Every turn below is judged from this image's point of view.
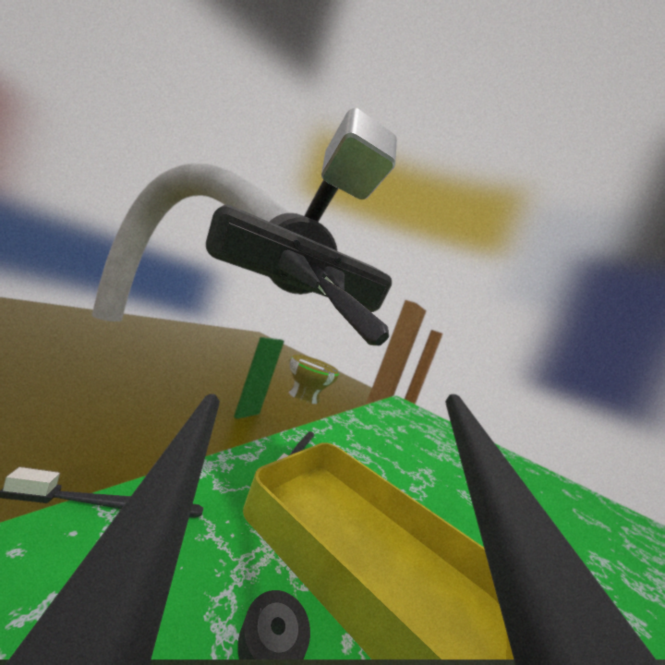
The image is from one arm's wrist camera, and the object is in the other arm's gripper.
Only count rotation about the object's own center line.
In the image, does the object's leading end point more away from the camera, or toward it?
toward
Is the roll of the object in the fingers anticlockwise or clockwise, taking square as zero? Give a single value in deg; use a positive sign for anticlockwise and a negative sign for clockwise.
-24
